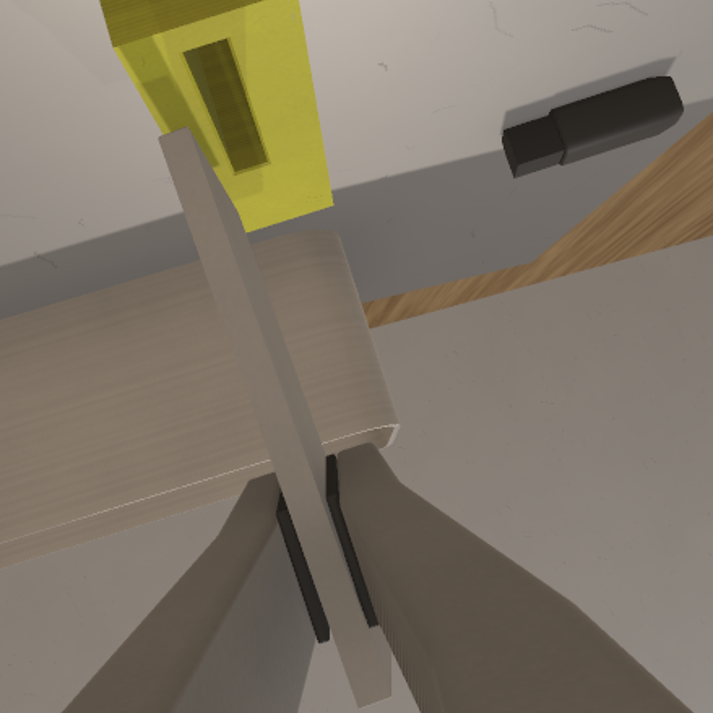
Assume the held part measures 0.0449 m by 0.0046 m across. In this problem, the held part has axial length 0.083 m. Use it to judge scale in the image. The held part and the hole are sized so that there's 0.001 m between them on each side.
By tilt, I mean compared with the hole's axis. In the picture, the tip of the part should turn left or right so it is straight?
right
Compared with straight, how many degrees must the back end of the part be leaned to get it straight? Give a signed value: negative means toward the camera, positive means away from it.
-3°
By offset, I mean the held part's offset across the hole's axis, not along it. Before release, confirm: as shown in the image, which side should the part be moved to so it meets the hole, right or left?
Right
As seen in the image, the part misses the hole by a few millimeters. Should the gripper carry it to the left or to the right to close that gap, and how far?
To the right, 7.5 mm
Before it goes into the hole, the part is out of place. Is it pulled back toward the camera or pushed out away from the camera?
Pushed out
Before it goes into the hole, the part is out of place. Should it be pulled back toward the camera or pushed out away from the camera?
Pulled back
